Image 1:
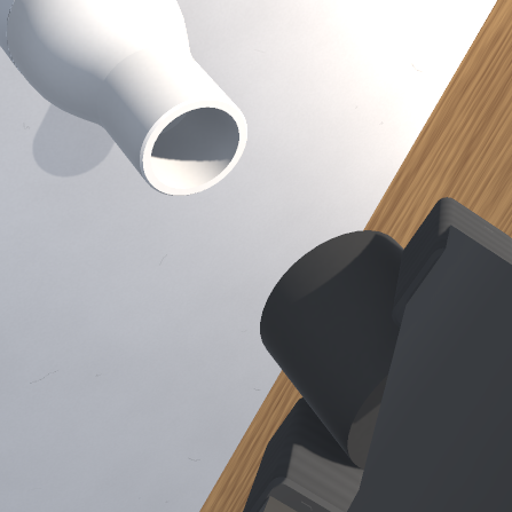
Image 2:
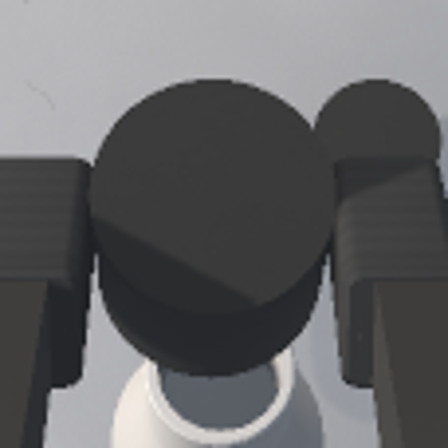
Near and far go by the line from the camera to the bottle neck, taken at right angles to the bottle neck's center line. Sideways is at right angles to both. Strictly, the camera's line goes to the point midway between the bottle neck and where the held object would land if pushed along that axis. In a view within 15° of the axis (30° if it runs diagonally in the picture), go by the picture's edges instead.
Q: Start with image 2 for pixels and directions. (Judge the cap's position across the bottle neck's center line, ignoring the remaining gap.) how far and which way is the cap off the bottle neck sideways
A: 1 mm left
